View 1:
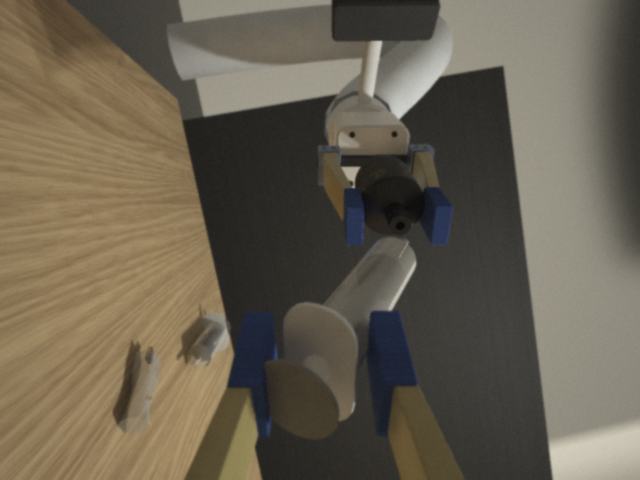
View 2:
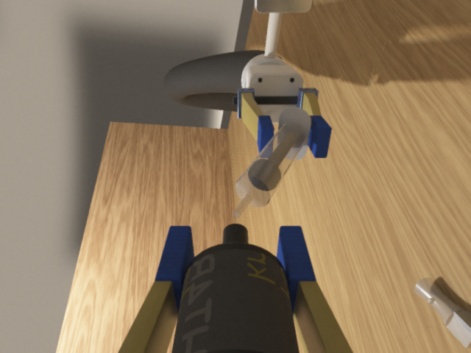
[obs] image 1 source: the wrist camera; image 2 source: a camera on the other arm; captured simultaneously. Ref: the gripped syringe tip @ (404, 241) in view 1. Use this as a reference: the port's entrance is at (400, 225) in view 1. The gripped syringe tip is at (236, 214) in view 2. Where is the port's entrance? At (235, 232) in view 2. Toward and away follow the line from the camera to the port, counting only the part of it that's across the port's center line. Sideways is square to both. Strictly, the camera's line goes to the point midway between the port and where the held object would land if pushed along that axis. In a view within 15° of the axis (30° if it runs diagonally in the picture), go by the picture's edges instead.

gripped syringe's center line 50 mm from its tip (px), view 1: (371, 289)
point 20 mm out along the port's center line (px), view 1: (407, 243)
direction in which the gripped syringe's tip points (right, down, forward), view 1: [0.44, -0.38, 0.81]
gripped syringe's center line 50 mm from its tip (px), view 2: (270, 166)
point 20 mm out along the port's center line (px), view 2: (235, 206)
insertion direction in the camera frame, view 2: [0.00, 0.53, -0.85]
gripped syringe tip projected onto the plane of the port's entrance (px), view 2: (236, 235)
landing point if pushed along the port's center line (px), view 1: (399, 228)
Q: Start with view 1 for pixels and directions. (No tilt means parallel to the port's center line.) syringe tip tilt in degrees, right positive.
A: 23
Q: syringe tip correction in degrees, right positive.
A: -23
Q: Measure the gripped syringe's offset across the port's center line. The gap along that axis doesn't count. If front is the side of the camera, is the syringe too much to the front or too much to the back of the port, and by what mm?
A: Too much to the back, 1.2 mm.
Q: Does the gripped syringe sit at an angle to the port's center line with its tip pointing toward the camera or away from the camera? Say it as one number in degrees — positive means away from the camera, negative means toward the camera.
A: 15
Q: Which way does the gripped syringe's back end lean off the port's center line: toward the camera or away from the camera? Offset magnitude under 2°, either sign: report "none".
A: toward
